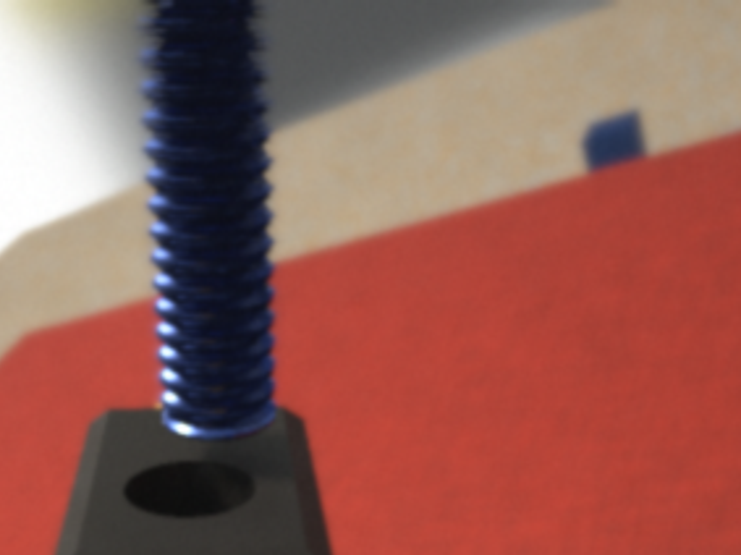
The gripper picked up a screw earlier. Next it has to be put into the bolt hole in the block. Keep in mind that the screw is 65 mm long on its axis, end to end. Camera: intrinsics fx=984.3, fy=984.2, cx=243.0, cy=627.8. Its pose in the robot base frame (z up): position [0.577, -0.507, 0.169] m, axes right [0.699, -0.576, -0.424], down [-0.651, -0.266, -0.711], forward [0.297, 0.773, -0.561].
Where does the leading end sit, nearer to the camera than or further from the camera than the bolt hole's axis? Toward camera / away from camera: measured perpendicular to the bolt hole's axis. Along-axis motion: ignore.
further
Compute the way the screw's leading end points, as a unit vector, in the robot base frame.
[-0.35, 0.20, -0.91]
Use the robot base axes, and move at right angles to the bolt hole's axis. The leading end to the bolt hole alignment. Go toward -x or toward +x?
-x
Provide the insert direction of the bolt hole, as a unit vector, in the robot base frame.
[-0.37, 0.20, -0.91]
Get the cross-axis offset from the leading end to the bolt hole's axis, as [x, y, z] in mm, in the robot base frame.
[-5.8, -4.1, 1.5]
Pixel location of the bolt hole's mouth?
[189, 487]
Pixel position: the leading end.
[219, 420]
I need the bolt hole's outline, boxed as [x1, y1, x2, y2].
[123, 460, 255, 518]
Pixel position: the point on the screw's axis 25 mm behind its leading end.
[205, 87]
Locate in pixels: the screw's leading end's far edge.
[217, 399]
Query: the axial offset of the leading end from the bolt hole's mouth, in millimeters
3.0 mm
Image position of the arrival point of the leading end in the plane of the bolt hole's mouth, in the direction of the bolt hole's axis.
[220, 453]
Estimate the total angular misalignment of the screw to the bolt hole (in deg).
1 degree
